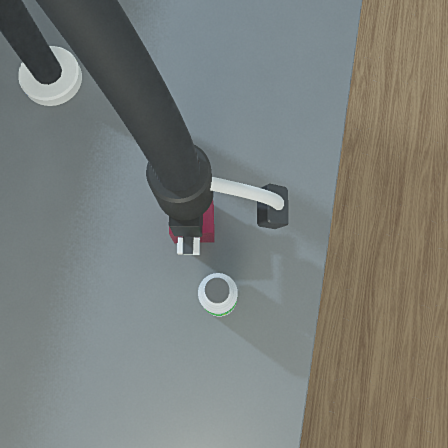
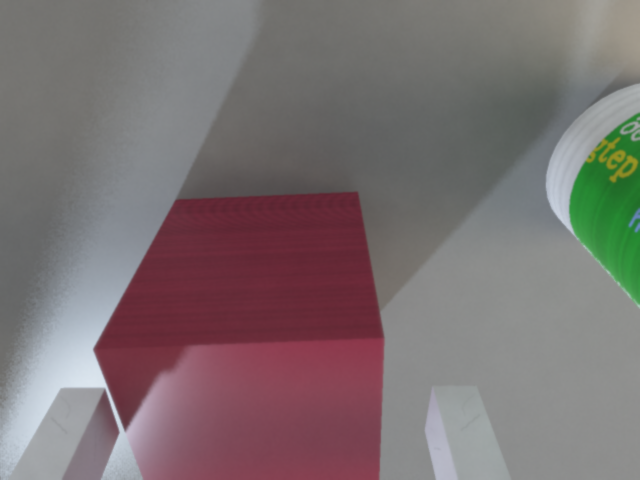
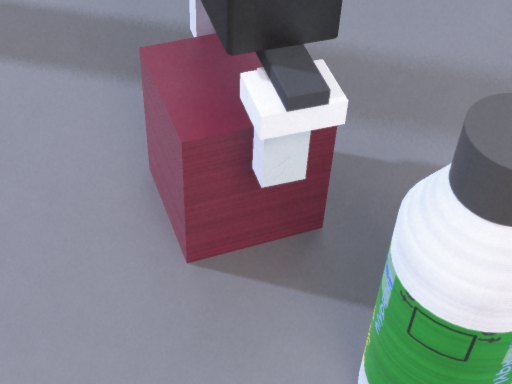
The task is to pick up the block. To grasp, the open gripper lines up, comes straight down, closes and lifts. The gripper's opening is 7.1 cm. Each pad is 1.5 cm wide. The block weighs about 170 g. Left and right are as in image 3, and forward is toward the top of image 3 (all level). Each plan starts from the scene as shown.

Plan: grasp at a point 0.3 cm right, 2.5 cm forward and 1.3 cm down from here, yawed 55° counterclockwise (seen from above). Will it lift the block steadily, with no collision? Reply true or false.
false

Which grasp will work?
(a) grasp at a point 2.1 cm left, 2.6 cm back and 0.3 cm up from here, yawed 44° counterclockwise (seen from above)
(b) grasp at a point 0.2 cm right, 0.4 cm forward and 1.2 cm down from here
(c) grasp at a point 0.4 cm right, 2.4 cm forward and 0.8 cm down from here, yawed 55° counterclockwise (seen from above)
(b)

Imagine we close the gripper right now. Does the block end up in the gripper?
Yes.

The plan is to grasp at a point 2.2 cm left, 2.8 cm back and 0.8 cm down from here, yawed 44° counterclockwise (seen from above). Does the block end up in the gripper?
No.

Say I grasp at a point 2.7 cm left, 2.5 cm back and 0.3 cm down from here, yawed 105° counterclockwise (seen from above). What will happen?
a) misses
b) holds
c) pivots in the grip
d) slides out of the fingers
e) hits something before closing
e

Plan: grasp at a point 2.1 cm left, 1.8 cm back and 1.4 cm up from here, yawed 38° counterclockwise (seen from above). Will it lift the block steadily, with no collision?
No.

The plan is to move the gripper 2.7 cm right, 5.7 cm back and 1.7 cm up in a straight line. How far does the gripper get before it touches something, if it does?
About 0.6 cm

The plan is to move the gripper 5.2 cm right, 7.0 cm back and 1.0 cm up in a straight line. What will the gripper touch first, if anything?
The block

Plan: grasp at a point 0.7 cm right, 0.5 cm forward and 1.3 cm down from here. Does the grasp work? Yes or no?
Yes

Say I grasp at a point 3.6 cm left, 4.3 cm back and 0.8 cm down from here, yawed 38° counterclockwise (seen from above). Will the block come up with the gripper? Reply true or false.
false

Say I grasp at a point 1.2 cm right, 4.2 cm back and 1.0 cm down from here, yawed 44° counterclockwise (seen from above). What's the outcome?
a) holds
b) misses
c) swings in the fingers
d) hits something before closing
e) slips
d

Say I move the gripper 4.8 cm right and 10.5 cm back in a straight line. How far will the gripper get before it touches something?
About 0.6 cm

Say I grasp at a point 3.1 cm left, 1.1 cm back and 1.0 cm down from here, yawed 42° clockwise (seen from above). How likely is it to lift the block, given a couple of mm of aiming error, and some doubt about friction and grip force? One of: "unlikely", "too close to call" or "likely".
unlikely
